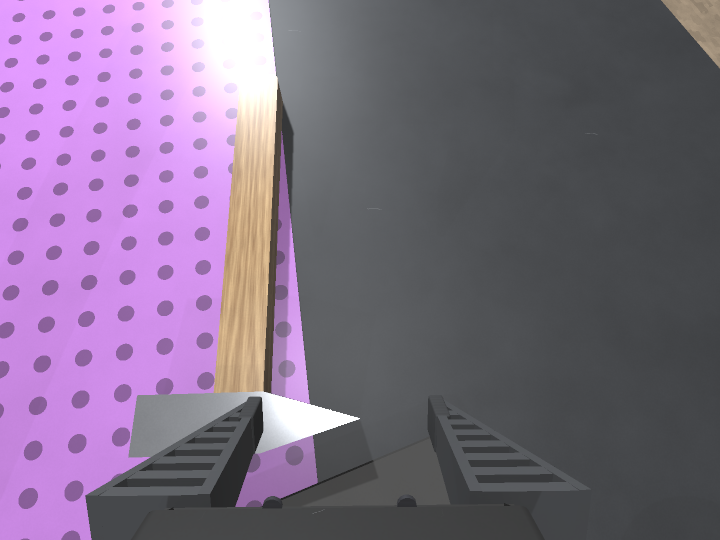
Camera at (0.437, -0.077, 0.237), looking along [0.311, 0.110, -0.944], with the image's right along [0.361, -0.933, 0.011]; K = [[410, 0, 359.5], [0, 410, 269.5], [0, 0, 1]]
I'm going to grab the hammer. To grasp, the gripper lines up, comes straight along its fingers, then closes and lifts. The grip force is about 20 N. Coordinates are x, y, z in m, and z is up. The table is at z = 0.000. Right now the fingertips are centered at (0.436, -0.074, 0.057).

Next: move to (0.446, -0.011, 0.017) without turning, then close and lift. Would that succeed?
Yes

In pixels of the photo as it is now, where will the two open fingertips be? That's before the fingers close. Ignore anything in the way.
(180, 349) and (309, 348)

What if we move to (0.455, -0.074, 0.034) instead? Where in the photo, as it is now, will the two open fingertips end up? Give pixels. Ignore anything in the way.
(292, 373) and (433, 372)

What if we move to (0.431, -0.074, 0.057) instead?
(258, 425) and (424, 423)

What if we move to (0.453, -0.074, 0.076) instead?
(272, 368) and (449, 367)

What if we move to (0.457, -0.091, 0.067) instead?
(320, 376) and (489, 375)

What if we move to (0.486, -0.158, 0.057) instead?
(492, 372) and (649, 371)

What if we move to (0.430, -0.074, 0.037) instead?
(266, 426) and (416, 424)

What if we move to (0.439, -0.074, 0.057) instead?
(266, 406) and (430, 404)

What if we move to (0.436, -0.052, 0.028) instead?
(235, 396) and (375, 395)
